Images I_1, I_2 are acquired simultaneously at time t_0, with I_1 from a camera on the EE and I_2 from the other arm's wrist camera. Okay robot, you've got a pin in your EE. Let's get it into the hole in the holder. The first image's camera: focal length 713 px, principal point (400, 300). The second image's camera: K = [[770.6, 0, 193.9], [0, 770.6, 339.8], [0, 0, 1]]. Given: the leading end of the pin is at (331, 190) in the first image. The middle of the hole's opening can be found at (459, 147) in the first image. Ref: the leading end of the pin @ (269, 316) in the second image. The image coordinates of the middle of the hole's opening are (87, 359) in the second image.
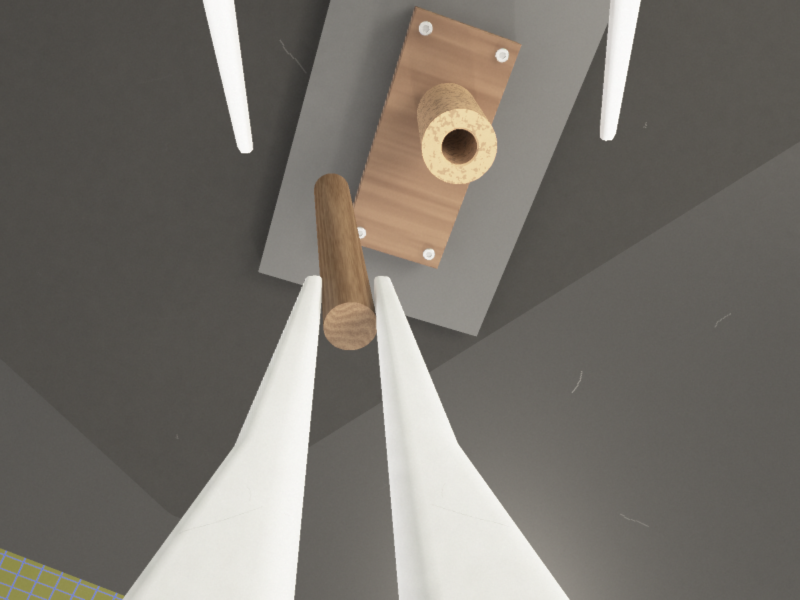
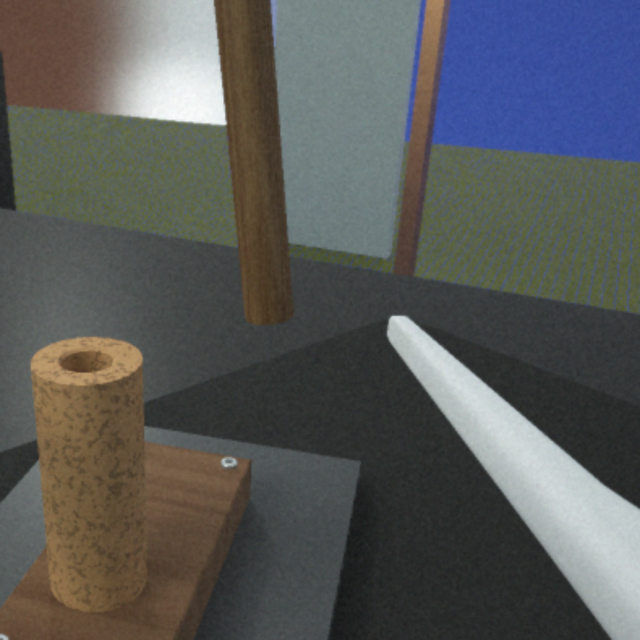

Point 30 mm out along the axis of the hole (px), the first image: (468, 172)
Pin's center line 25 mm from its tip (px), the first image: (335, 218)
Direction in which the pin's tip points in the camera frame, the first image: [-0.13, -0.44, 0.89]
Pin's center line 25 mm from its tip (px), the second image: (259, 201)
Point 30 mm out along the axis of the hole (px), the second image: (79, 215)
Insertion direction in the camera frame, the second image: [-0.01, 0.91, 0.41]
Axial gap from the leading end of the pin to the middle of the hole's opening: 5 mm
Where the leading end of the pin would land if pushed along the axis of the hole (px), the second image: (268, 335)
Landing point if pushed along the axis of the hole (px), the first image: (332, 186)
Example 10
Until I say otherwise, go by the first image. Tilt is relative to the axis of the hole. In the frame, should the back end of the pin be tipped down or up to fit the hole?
up
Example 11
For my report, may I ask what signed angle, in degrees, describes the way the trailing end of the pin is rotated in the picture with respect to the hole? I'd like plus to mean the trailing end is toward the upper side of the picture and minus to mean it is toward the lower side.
-2°
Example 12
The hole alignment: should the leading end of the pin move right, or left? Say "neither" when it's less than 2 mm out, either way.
Right
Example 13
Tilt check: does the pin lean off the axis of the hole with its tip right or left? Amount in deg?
7° left
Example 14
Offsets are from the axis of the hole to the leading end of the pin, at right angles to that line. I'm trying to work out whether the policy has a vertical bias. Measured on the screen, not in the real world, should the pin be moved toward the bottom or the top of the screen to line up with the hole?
Top
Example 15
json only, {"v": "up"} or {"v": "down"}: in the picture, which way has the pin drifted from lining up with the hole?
{"v": "down"}
